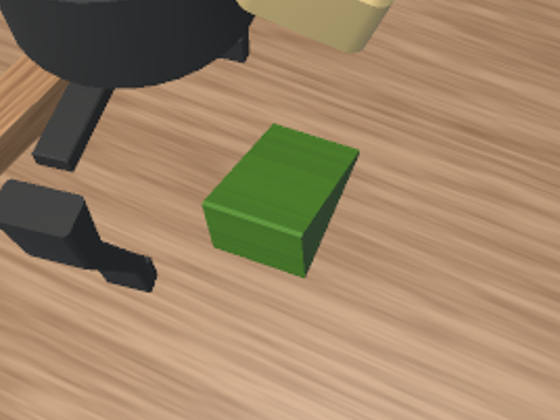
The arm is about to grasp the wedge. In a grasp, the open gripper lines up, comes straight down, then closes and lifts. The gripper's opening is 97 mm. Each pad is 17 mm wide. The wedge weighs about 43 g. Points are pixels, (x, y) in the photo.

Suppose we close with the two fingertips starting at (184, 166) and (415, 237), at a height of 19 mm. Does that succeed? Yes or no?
Yes
